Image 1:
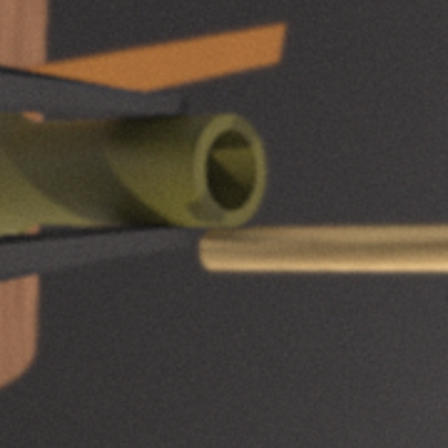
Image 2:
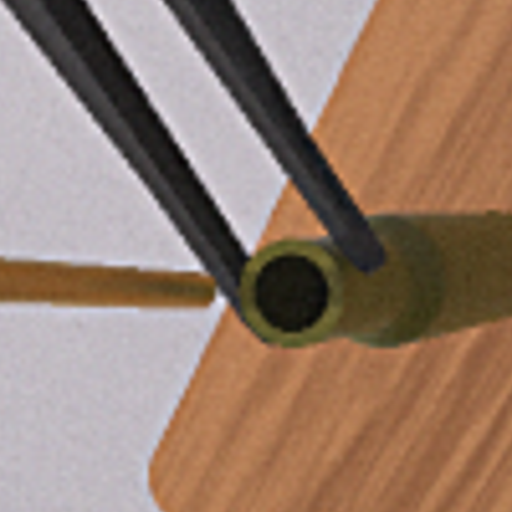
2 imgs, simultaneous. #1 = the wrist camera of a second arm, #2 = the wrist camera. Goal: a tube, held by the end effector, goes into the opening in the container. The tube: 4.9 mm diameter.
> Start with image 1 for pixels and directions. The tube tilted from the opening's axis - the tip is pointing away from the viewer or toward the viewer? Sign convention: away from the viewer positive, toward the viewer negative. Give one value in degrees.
3.2
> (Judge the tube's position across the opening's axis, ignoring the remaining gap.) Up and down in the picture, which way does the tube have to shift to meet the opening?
Up
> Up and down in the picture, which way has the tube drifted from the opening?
Down
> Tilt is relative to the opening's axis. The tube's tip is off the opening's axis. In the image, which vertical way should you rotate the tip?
Up
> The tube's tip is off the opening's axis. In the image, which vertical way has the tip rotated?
Down
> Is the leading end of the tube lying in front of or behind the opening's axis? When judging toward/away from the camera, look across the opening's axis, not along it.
In front
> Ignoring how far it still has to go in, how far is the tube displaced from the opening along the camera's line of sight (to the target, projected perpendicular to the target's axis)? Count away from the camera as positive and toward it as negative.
-6 mm
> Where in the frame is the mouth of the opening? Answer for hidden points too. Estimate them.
(231, 170)
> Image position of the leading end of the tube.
(214, 248)
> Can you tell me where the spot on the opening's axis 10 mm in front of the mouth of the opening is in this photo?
(300, 169)
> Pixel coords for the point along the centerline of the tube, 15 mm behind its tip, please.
(321, 247)
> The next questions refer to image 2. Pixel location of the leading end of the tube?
(199, 291)
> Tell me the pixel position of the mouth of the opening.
(291, 293)
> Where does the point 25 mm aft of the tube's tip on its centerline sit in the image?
(121, 287)
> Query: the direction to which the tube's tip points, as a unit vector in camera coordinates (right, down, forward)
[0.42, 0.04, 0.91]
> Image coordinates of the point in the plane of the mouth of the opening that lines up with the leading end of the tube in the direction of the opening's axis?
(207, 290)
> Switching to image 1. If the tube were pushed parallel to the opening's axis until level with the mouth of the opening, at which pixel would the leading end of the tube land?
(195, 248)
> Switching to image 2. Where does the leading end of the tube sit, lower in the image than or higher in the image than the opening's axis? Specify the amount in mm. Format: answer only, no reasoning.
Higher, 2 mm
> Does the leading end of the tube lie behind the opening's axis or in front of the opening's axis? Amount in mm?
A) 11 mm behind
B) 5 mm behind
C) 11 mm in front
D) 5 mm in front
A
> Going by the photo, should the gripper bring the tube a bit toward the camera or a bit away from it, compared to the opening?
A bit toward the camera, 11 mm.
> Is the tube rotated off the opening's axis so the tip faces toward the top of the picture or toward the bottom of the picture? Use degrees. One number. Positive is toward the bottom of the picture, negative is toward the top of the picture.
3.5
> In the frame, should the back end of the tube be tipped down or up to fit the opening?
down
